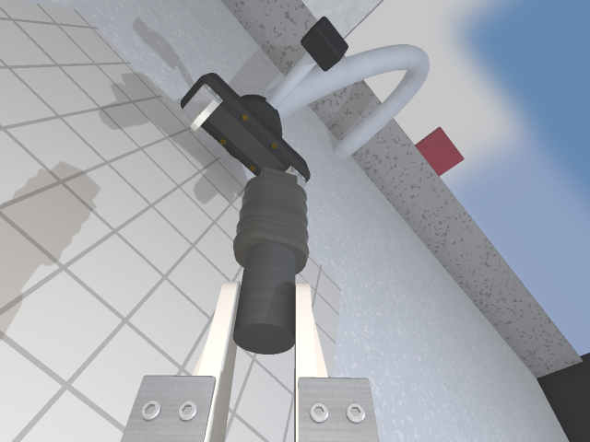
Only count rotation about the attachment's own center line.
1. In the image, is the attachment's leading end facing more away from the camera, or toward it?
away
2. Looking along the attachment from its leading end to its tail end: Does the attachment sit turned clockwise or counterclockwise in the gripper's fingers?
counterclockwise
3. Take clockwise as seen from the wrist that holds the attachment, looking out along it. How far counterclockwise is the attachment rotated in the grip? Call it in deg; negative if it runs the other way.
-17
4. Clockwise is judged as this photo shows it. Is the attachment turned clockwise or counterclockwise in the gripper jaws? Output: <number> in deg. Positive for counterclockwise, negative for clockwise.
-17
